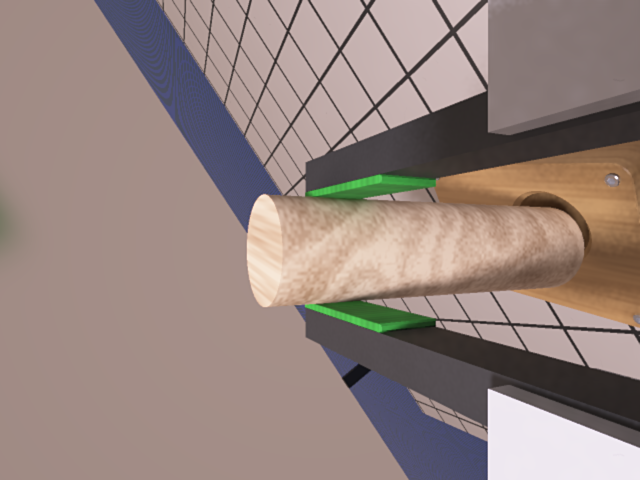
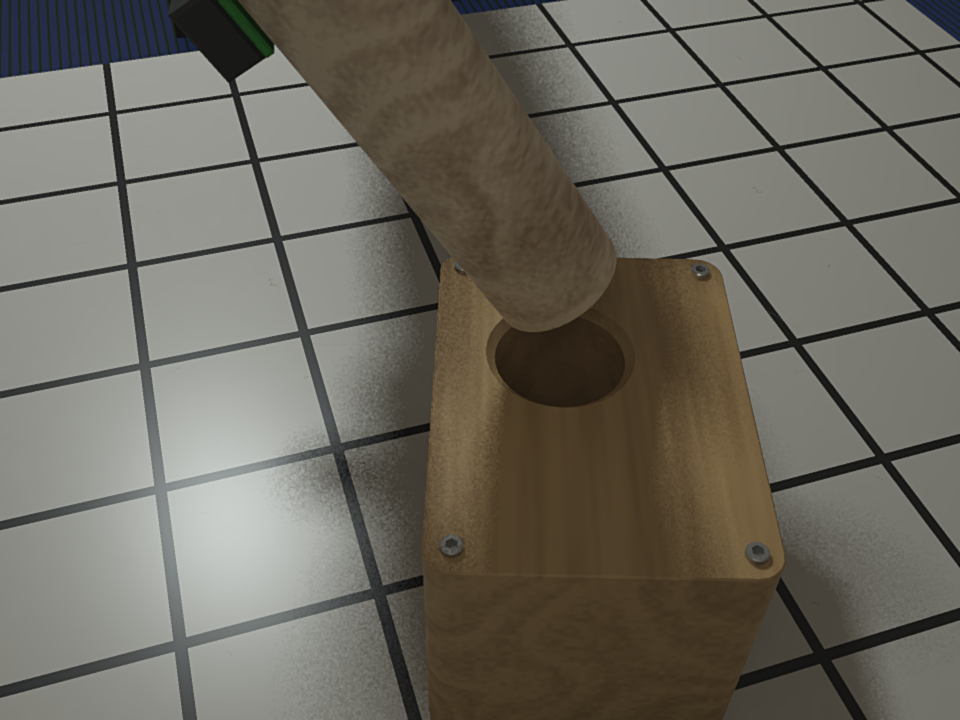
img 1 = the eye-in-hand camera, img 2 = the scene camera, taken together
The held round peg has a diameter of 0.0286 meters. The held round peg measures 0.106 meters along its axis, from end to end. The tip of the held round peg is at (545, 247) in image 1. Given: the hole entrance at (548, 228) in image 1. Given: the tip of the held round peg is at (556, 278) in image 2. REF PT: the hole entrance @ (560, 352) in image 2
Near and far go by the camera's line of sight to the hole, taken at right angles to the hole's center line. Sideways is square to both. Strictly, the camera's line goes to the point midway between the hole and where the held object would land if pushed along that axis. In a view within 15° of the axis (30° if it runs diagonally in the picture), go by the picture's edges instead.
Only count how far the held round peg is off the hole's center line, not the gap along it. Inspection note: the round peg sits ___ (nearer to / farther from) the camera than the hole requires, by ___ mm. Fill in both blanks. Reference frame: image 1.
Nearer to, 7 mm
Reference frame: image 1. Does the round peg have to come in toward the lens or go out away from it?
out
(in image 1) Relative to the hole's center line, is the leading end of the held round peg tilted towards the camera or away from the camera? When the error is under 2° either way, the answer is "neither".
Away
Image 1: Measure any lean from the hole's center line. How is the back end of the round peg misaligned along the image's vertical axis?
Tilted up
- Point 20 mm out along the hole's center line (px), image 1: (515, 256)
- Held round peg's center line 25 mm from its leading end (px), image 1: (494, 248)
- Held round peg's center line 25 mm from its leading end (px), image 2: (498, 201)
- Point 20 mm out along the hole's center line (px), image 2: (567, 283)
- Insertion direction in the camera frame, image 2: [-0.02, 0.70, 0.71]
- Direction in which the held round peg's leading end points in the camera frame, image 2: [0.52, 0.57, 0.64]
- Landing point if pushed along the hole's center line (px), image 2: (552, 325)
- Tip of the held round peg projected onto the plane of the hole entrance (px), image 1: (568, 227)
